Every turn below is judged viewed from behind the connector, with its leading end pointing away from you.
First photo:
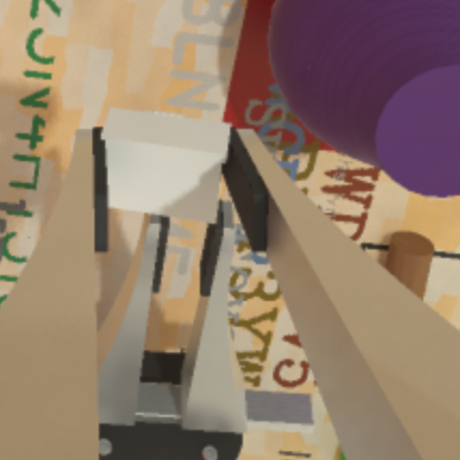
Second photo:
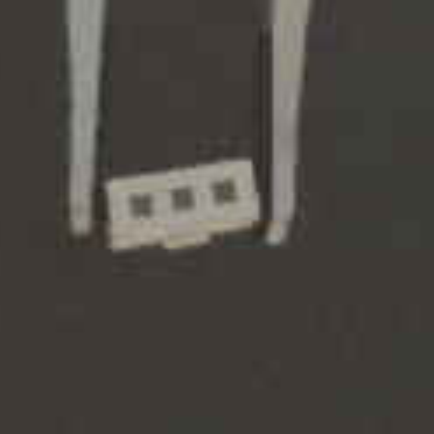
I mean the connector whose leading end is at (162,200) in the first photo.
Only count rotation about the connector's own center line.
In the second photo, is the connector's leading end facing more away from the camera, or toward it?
toward
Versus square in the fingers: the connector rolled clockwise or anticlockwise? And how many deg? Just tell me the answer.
12.5° clockwise
